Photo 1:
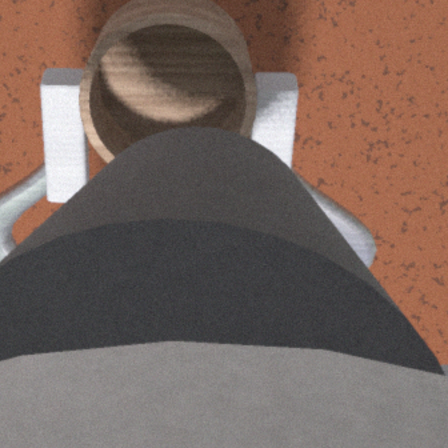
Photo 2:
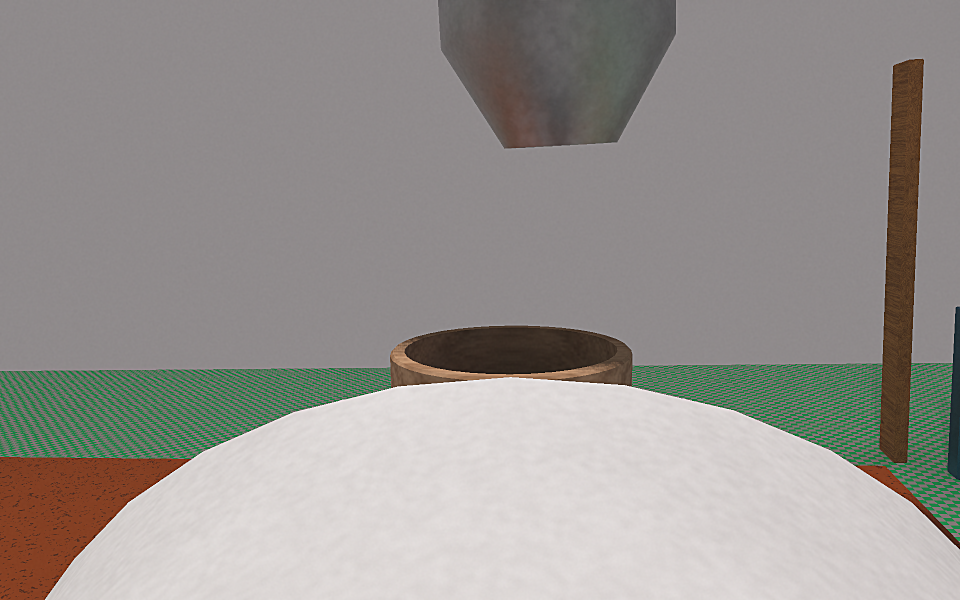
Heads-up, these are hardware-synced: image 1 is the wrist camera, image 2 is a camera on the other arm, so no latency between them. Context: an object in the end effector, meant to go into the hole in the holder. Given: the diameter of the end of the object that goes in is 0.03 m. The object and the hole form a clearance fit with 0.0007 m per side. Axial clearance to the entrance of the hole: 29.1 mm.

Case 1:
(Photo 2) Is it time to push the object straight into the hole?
Not yet. Tilt the object's back end 2° right, pivoting on its leading end. Move the object 7 mm left and 8 mm farther from the camera. Then guide it straight in.
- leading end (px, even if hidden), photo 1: (201, 190)
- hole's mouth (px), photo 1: (167, 102)
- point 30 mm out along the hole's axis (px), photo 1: (163, 146)
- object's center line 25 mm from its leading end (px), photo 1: (196, 247)
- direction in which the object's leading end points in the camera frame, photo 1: [0.09, -0.38, 0.92]
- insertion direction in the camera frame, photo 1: [0.05, -0.35, 0.93]
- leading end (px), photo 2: (560, 145)
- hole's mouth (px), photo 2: (510, 347)
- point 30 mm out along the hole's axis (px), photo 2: (508, 141)
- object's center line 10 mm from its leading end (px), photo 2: (557, 67)
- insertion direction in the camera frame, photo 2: [0.02, 0.99, 0.16]
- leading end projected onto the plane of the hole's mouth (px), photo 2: (560, 360)
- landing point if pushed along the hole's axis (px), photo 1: (200, 142)
